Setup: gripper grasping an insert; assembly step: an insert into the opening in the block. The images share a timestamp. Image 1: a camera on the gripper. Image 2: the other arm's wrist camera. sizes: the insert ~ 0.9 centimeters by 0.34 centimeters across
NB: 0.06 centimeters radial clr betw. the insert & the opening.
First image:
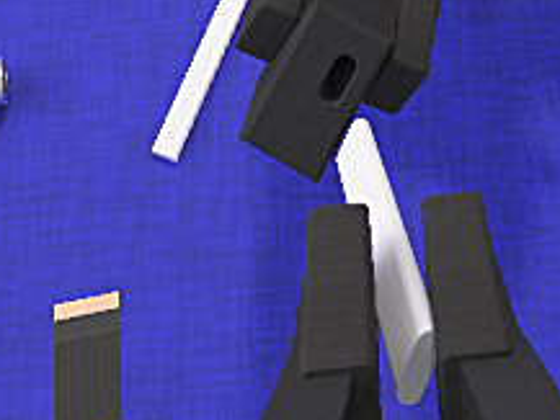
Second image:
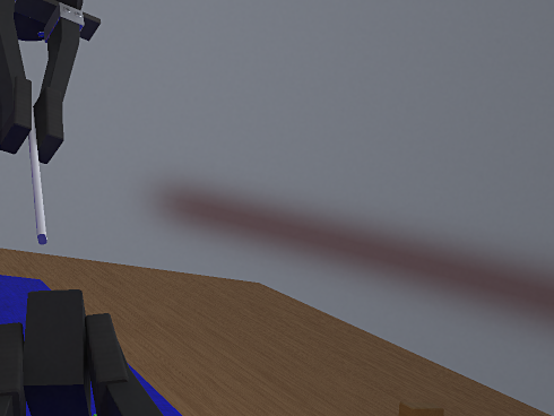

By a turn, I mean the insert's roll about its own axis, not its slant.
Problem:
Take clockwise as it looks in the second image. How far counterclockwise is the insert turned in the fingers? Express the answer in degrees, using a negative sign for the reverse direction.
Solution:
32

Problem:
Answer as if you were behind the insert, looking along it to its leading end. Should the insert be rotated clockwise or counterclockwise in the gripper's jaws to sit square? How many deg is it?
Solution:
Counterclockwise, 32°
